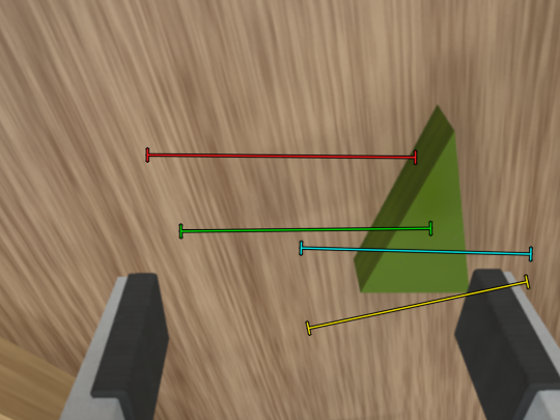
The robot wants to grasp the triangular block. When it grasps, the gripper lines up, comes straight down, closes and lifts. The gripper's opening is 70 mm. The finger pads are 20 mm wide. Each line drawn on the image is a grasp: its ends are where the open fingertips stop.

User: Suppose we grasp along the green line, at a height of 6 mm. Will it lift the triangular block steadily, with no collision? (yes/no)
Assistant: no
